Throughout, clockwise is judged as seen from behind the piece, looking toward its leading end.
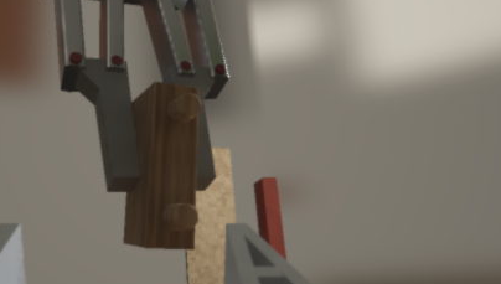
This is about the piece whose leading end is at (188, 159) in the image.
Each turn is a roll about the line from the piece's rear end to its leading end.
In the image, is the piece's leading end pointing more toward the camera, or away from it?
Toward

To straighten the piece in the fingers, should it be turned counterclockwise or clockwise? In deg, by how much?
Clockwise, 4°
